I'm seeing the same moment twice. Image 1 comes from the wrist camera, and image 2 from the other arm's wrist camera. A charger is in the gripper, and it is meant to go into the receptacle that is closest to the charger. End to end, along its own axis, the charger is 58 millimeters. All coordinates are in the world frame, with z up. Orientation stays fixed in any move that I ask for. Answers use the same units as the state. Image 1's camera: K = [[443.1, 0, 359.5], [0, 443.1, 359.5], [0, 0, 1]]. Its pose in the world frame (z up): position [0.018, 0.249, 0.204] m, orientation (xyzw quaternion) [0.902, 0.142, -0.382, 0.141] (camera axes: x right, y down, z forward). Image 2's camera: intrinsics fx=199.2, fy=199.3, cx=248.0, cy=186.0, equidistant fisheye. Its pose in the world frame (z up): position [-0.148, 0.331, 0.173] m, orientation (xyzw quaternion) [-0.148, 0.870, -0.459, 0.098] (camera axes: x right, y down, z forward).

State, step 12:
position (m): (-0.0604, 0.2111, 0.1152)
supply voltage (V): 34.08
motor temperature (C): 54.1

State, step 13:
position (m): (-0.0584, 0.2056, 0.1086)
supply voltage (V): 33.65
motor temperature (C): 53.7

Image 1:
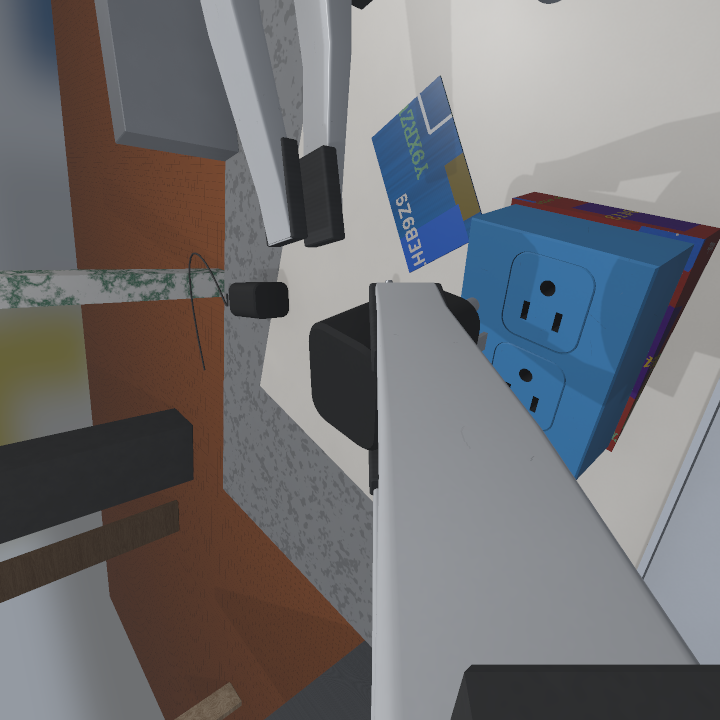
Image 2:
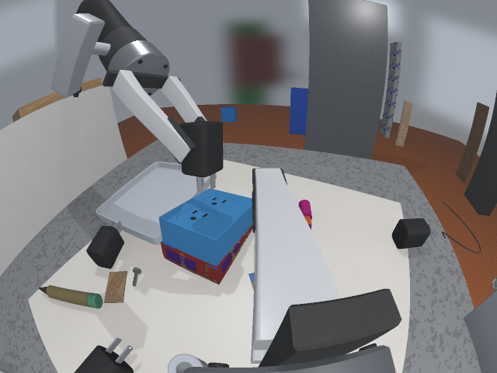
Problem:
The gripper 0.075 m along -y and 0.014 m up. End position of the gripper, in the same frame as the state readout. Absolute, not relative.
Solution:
(-0.0584, 0.1306, 0.1226)
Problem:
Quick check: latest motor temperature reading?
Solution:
53.7 C
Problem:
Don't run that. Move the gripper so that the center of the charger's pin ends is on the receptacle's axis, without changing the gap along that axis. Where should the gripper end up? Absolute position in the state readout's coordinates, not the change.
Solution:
(-0.0489, 0.2050, 0.1086)
